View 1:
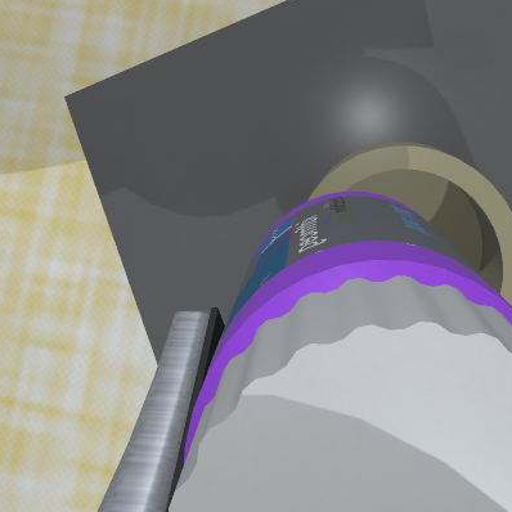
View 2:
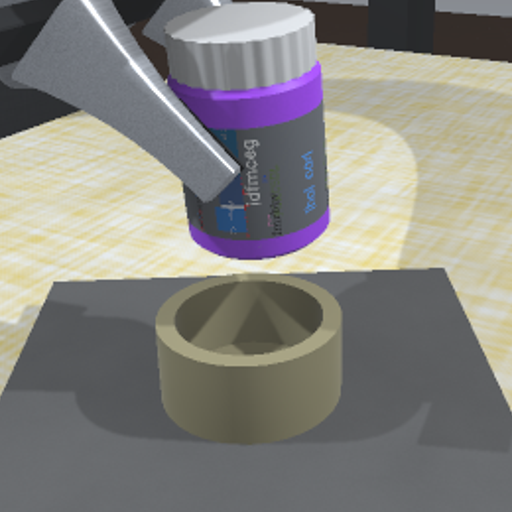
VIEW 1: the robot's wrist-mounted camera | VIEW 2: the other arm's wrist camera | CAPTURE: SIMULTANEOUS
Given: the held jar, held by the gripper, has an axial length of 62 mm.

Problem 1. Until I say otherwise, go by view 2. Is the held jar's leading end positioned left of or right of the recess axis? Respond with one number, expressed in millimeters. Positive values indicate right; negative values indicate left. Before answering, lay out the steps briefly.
Leading end at [260, 226], recess at [249, 314]
Gap along the axis ≈ 23.4 mm
Pushed straight in, it lands at [262, 296]
Its miss has a component of 14.0 px right
Scale that way ≈ 3.31 px/mm
Offset = 14.0 / 3.31 = 4.2 mm
Final answer: 4.2
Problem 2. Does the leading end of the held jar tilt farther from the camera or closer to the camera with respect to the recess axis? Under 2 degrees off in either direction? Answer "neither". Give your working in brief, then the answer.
If it were straight, the held jar would be seen about 66° from end-on
It's seen about 61° from end-on
Its back end leans 66 - 61 = 5° closer to the camera, so its leading end points farther from the camera
Final answer: Farther
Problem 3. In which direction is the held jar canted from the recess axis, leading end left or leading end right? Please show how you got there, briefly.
Leading end at [260, 226]
50 mm back along its center line: [243, 65]
If it were straight, that would be at [255, 60]
The difference has a component of 11.6 px left
At about 3.68 px/mm, that's 11.6 / 3.68 = 3.2 mm
Its back end leans asin(3.2 / 50) = 4° that way, so its leading end points right
Final answer: Right
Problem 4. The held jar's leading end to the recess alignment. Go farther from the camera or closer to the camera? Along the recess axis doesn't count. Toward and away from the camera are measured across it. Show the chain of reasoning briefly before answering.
View 2: leading end at [260, 226], recess at [249, 314]
View 1: leading end at [352, 300], recess at [406, 265]
Let g be the gap along the axis, d the offset away from view 2's camera, and s the offset to the right in view 2
s ≈ 4.2 mm
In view 2 it looks 25.9 mm out along the axis: 0.87 g + 0.5 d = 25.9
In view 1 it looks -11.8 mm across the axis (right is positive): -0.99 d - 0.17 s = -11.8
Solving: g = 23.3 mm, d = 11.2 mm
Final answer: Closer
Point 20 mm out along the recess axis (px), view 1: [413, 292]
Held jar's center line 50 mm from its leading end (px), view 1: [388, 480]
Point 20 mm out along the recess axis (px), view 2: [246, 254]
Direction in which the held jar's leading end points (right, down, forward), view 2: [0.06, 0.88, 0.47]
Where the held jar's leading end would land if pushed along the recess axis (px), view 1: [355, 267]
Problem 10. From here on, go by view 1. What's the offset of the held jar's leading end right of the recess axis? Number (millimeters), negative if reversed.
-12.0
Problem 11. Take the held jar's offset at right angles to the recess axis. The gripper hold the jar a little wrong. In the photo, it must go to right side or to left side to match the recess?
Right side
